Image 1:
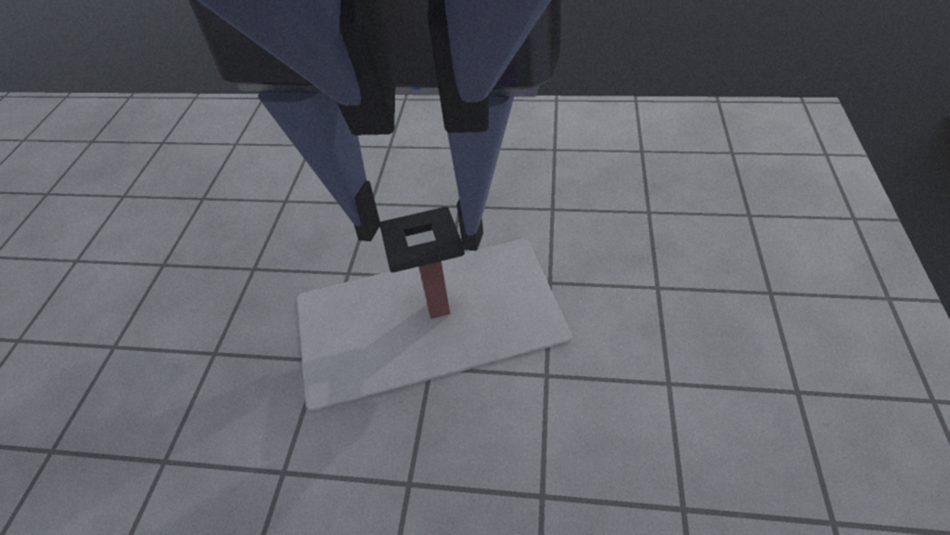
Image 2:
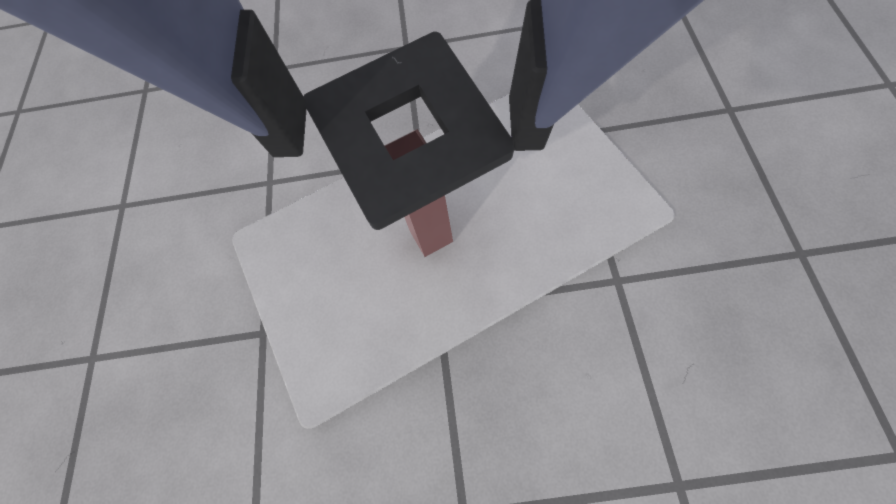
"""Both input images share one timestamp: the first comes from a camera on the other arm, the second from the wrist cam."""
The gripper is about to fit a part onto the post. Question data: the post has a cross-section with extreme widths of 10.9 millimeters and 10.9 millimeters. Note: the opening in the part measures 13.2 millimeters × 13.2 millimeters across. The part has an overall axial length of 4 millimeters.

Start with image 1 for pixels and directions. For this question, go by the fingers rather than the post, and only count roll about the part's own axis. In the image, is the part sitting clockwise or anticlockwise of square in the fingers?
anticlockwise
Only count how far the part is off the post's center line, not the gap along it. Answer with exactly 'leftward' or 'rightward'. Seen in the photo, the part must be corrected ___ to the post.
rightward
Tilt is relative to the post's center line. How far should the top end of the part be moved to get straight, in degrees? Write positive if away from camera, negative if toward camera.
-8°
